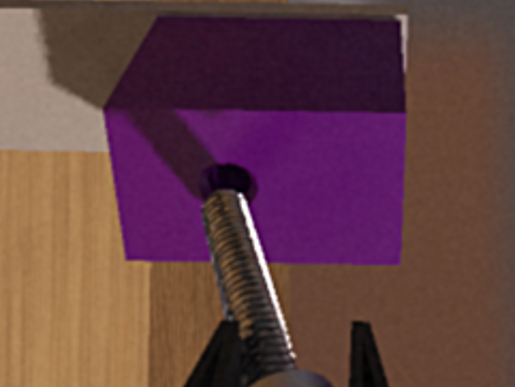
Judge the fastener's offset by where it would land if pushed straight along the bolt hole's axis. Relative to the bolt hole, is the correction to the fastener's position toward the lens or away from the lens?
Toward the lens
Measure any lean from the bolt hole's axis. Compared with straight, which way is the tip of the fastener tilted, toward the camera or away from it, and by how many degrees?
Away from the camera, 11°
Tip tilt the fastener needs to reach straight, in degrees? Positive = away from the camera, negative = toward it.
-11°
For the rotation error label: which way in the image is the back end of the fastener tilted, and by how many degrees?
Right, 18°
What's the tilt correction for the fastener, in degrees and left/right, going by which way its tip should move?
18° right
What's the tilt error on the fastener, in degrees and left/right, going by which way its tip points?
18° left
